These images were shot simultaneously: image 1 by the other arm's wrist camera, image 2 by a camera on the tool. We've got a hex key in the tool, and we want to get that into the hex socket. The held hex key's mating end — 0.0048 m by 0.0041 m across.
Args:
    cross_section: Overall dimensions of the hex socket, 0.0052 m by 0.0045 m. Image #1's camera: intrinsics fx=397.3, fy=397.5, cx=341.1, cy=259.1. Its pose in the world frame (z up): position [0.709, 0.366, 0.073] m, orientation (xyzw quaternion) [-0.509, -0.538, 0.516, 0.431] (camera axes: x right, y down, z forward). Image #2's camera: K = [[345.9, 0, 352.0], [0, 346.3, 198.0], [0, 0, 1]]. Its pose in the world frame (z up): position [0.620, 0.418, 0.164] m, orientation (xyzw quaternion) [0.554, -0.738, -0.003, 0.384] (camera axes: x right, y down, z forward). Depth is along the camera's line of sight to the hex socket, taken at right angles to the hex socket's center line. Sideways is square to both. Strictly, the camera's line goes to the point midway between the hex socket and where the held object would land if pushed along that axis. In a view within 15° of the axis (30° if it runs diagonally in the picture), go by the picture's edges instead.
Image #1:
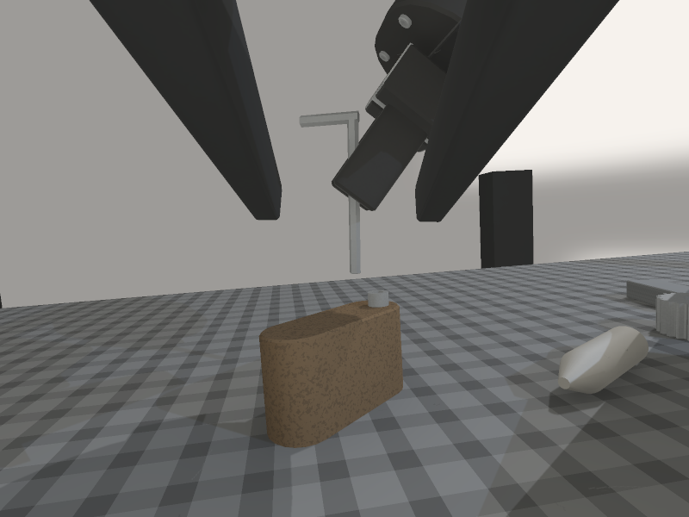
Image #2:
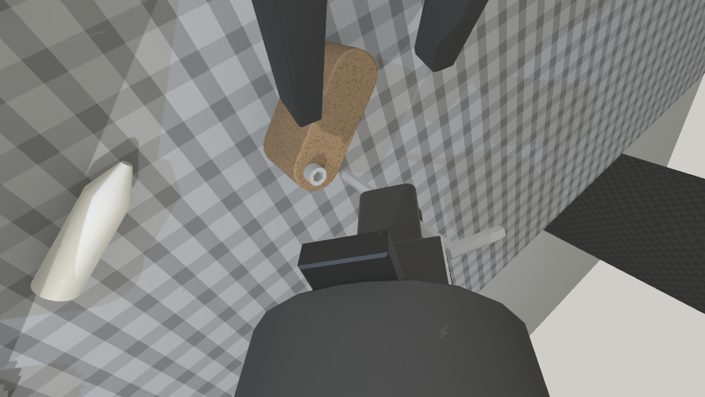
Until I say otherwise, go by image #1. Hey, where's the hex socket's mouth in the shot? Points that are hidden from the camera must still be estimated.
[377, 291]
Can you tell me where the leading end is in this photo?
[355, 273]
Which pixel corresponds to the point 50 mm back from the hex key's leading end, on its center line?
[353, 152]
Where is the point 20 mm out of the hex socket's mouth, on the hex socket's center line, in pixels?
[375, 245]
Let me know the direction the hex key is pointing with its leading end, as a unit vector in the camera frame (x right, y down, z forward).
[0.02, 0.99, 0.14]
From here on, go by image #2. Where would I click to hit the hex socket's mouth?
[318, 176]
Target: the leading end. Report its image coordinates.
[345, 174]
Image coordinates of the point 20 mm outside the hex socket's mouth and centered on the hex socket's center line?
[342, 195]
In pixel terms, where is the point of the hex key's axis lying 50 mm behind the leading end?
[421, 229]
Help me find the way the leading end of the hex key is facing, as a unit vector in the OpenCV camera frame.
[-0.52, -0.41, 0.75]
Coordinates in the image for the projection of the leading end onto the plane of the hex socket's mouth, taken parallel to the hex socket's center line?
[335, 167]
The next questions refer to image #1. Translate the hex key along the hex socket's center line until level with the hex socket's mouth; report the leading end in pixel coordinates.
[356, 293]
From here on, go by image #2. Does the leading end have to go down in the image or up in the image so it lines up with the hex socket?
Down
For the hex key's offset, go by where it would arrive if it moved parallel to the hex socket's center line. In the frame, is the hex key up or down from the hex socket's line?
It's up from the line in the frame.
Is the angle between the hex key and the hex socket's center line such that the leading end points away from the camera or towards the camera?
Away
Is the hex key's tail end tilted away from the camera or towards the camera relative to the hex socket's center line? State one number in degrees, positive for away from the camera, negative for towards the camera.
-3
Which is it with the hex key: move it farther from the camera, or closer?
Move it closer to the camera, 5 mm.
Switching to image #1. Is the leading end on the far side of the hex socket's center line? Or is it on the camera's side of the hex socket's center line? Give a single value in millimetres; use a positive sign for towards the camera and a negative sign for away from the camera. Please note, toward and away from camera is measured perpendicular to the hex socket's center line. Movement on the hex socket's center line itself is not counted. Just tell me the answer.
+1
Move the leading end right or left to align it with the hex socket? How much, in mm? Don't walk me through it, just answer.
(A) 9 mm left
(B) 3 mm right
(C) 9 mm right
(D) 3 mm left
C
